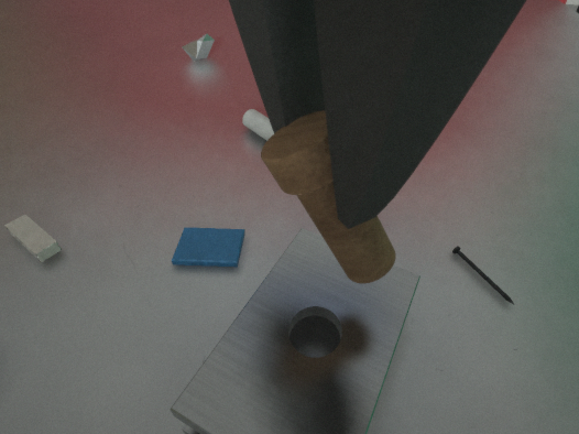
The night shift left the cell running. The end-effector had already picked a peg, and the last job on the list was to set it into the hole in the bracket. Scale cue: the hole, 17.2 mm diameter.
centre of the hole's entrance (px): (315, 330)
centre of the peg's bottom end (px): (369, 261)
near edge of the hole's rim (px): (310, 357)
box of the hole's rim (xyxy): [288, 306, 342, 357]
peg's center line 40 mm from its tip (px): (311, 157)
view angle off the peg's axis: 47.4°
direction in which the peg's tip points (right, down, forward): [0.43, 0.77, 0.47]
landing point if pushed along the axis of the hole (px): (361, 302)
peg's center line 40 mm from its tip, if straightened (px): (390, 156)
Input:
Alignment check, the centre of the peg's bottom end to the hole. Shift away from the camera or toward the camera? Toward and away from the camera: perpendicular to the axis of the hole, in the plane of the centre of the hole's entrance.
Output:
toward
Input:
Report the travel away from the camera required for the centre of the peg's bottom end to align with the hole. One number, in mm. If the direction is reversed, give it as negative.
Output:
-12.6
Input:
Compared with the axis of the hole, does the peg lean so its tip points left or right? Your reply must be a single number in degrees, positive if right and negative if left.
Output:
+29.1
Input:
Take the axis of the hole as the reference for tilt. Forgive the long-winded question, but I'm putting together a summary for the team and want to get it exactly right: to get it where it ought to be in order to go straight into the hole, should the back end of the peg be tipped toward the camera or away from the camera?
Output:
Toward
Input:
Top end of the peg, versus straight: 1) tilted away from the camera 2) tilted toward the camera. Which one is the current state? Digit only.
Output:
1
